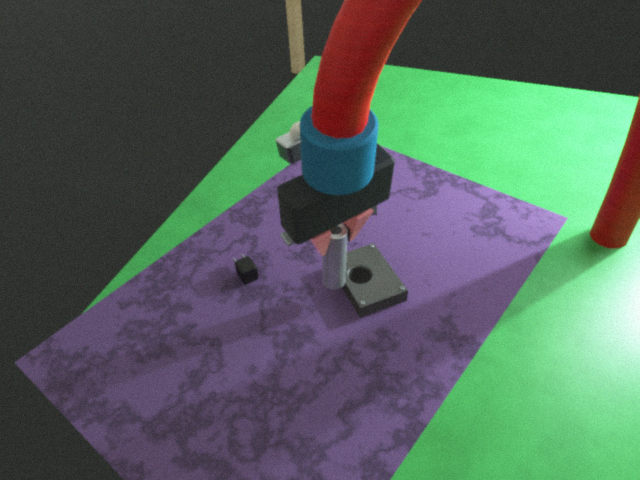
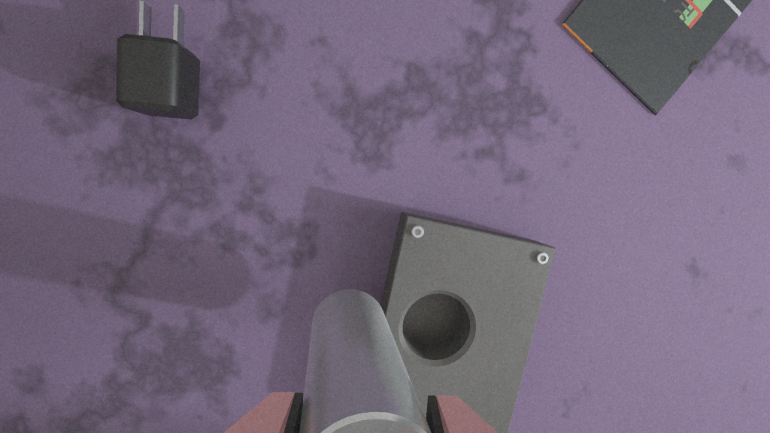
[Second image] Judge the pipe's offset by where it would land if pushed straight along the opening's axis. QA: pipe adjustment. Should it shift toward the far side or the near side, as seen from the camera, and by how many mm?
Far side, 16 mm
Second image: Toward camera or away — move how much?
16 mm away from the camera.
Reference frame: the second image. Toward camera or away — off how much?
16 mm toward the camera.
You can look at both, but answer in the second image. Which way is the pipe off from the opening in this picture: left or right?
left
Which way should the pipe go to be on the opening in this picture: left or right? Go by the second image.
right
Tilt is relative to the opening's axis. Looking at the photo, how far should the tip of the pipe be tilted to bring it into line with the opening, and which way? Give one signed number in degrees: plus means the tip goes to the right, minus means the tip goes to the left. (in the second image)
3°
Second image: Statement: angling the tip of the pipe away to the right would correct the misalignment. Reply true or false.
true
